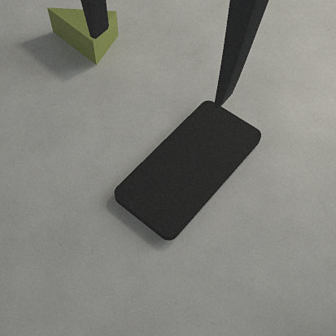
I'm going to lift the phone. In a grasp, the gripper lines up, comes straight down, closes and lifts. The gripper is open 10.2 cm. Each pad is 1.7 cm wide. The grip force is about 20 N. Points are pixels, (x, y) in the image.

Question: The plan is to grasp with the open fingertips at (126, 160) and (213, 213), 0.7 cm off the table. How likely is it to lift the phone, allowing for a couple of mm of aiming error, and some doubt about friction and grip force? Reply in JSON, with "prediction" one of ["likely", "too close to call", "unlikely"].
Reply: {"prediction": "too close to call"}
